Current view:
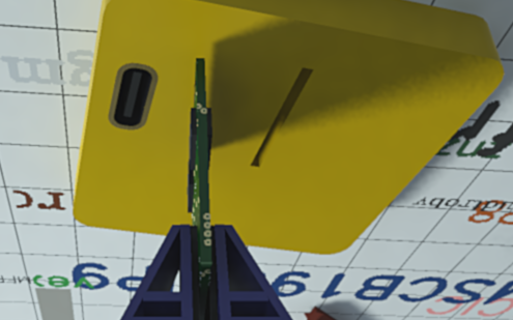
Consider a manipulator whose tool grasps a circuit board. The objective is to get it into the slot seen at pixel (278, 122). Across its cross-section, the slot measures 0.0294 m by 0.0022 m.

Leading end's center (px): [197, 113]
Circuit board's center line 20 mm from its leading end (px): [199, 197]
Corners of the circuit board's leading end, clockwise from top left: [195, 56], [204, 56], [198, 160], [190, 160]
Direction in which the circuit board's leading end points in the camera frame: [0.00, -0.88, 0.47]
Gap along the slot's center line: 2.0 mm
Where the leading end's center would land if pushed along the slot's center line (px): [196, 106]
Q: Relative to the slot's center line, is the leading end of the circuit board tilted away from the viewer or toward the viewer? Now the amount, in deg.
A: 0 degrees
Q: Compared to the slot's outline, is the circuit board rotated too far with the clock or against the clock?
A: against
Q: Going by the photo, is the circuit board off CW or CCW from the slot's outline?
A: It's off 13° CCW.
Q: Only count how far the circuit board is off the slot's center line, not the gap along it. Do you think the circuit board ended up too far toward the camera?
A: Yes
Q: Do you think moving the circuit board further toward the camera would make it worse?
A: Yes
